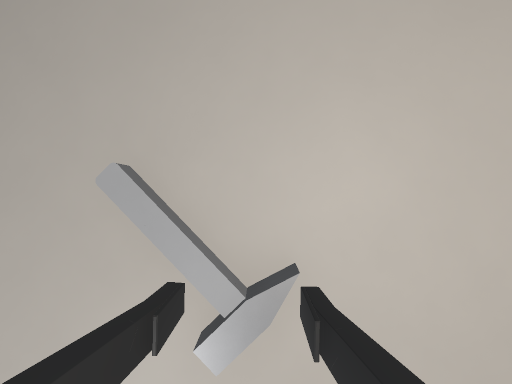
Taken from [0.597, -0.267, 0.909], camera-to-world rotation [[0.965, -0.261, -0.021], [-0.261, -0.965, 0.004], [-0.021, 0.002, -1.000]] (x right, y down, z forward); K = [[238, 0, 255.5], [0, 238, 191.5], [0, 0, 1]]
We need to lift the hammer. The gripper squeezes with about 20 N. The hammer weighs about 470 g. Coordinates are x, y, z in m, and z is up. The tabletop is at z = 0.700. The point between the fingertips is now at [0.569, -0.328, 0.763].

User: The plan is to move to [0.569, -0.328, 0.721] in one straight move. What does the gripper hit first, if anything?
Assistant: The hammer
